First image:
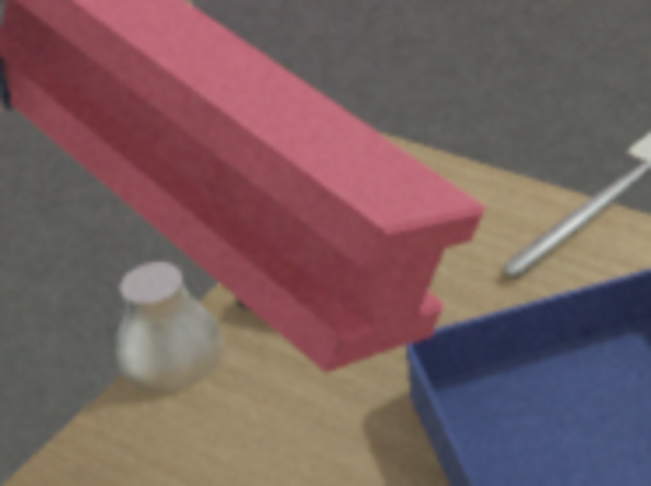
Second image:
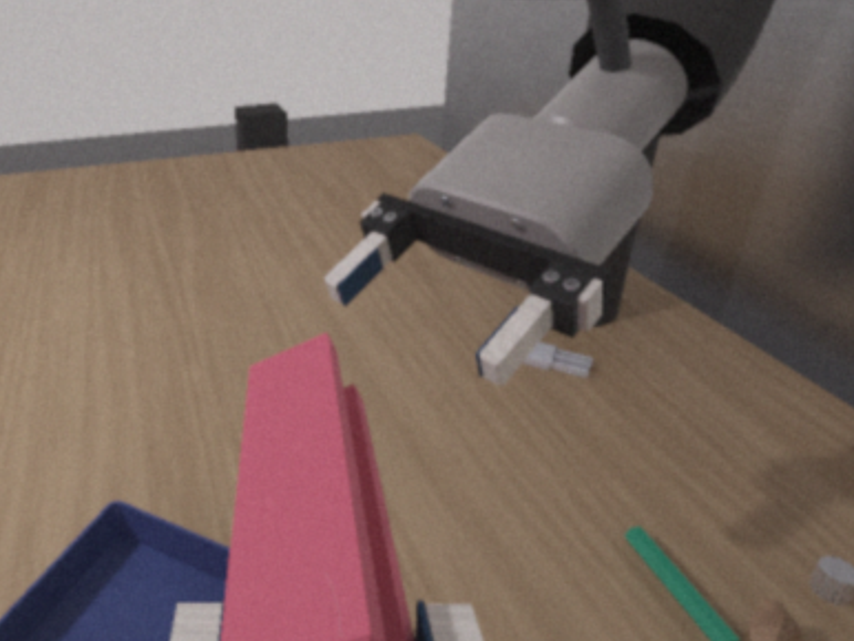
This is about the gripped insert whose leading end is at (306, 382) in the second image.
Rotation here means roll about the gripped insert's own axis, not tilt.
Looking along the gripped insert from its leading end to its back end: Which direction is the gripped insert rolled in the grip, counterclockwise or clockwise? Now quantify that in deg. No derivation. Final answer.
25.1 deg clockwise

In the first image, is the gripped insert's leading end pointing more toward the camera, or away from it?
toward

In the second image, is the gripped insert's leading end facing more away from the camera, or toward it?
away
